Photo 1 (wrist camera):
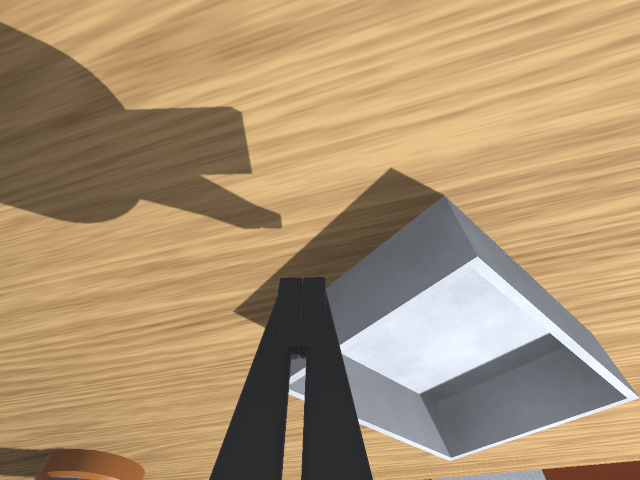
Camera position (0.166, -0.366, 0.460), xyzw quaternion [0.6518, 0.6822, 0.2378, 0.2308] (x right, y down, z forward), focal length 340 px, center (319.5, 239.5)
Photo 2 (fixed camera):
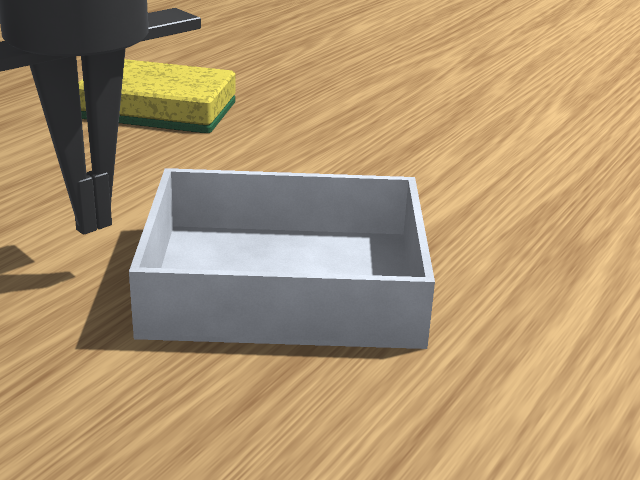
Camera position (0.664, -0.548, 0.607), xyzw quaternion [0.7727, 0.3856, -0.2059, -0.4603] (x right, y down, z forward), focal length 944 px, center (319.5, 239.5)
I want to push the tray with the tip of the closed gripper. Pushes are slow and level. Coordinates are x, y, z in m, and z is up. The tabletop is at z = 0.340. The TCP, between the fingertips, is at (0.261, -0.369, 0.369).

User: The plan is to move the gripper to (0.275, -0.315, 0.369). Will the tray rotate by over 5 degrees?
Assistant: Yes.

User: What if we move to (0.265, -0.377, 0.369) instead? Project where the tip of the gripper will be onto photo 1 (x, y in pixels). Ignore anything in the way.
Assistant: (281, 289)

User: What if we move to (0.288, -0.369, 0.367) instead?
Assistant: (302, 323)

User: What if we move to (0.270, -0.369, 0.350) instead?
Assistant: (304, 267)

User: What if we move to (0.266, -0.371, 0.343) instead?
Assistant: (299, 251)

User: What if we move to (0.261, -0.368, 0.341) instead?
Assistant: (308, 239)
